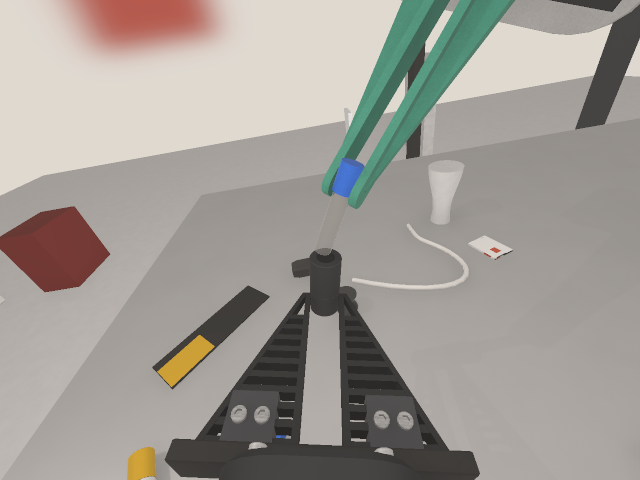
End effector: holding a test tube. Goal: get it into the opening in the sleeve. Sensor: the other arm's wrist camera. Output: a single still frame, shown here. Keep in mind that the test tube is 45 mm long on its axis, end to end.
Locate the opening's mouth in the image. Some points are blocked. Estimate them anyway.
[325, 257]
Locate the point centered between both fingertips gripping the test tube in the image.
[338, 199]
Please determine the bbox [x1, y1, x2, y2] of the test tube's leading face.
[315, 246, 329, 255]
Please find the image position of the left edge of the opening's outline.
[316, 256]
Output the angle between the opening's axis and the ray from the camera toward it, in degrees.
52
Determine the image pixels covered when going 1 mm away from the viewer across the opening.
1.3
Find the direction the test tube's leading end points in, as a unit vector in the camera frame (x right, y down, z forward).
[-0.28, 0.82, 0.51]
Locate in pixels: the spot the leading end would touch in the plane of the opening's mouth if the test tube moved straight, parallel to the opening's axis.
[322, 255]
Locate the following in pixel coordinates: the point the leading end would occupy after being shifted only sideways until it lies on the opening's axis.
[325, 252]
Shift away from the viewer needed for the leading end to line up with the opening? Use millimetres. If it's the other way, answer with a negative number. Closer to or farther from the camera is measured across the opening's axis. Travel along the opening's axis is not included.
-0.9
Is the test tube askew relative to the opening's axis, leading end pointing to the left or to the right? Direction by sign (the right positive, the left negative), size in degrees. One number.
-15
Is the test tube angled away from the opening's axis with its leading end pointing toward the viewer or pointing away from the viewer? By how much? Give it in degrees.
3 deg toward
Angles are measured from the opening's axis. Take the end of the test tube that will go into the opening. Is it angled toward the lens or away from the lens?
Toward the lens
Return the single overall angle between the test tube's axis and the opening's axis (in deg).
16
